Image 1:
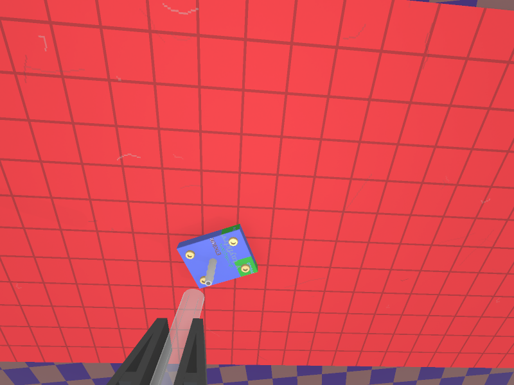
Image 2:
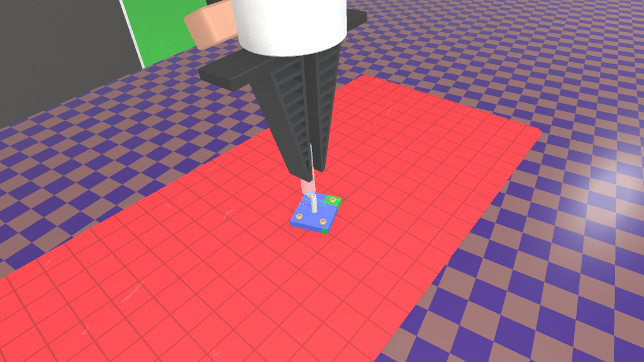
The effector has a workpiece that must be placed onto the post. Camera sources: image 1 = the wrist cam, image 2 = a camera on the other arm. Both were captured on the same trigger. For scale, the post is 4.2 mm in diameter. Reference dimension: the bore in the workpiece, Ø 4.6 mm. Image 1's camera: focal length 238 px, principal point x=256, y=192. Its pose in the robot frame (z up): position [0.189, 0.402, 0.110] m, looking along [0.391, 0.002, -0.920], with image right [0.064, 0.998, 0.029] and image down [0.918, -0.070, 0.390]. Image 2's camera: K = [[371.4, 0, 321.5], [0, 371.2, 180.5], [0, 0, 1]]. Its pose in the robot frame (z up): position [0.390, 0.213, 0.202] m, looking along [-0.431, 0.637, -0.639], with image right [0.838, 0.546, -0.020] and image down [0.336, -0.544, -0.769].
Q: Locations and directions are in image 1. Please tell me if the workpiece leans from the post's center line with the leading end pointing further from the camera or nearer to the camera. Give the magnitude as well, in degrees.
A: further, 1 deg
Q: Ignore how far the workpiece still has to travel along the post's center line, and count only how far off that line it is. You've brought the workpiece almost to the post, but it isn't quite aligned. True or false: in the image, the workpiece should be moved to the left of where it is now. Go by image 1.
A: False
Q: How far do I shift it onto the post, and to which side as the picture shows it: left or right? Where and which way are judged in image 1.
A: 5.0 mm to the right
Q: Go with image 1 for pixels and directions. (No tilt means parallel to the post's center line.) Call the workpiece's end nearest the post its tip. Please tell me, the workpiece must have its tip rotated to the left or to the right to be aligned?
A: To the left.
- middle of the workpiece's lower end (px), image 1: x=194, y=296
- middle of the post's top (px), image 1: x=208, y=283
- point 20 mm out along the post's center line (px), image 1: x=200, y=320
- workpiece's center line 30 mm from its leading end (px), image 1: x=171, y=367
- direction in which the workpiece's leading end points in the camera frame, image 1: [0.00, -0.37, 0.93]
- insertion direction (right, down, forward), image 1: [-0.03, -0.39, 0.92]
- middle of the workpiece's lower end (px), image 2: x=308, y=191
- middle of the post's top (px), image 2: x=313, y=195
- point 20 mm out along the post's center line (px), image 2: x=312, y=174
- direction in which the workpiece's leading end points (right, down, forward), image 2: [0.05, 0.76, 0.65]
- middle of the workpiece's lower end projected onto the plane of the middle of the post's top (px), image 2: x=309, y=199
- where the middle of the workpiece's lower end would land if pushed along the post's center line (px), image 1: x=197, y=283
